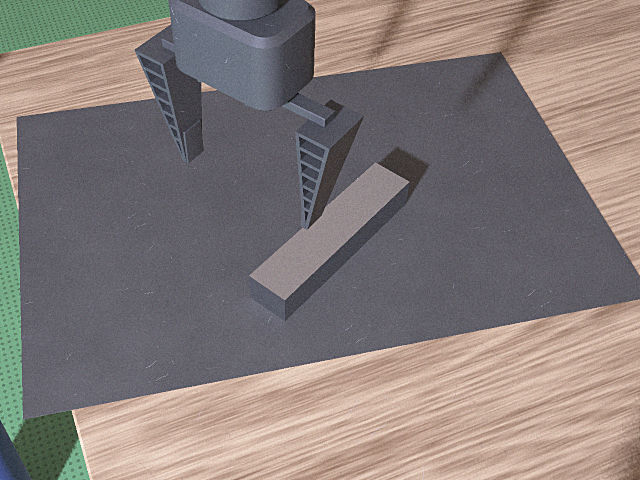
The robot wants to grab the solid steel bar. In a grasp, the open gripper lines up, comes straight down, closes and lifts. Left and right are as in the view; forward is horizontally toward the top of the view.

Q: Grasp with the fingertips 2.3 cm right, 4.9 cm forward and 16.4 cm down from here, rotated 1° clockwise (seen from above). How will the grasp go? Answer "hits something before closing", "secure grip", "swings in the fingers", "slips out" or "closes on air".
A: swings in the fingers
